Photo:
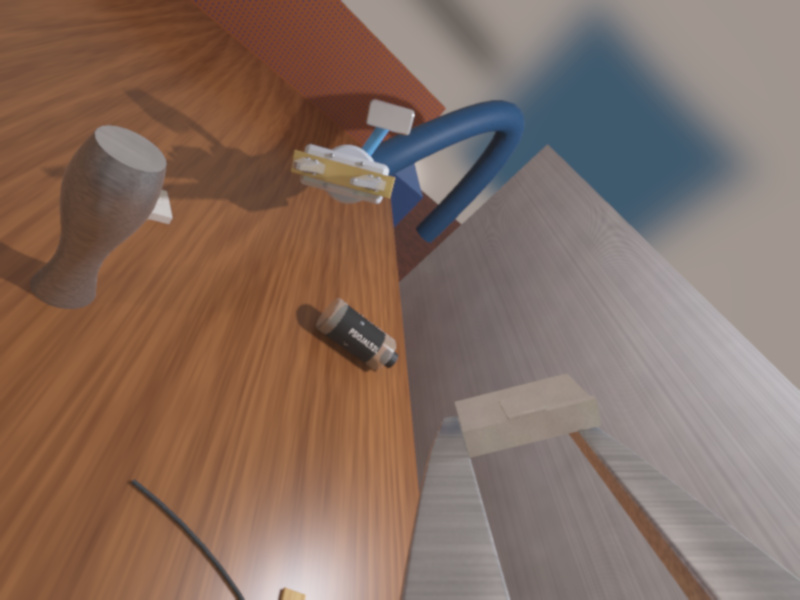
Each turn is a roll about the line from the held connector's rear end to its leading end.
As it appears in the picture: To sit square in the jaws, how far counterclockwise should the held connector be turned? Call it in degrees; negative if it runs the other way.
-16
